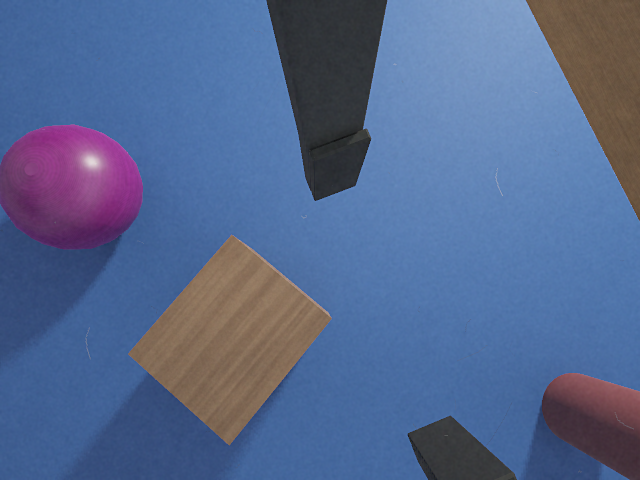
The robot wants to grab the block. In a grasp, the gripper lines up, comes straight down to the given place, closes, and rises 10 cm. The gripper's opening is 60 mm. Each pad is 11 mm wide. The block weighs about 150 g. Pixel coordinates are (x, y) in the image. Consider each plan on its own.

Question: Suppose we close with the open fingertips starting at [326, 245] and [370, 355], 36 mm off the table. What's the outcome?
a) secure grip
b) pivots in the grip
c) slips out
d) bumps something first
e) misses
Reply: e

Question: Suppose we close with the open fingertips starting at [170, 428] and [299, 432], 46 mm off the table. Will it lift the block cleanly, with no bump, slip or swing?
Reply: No
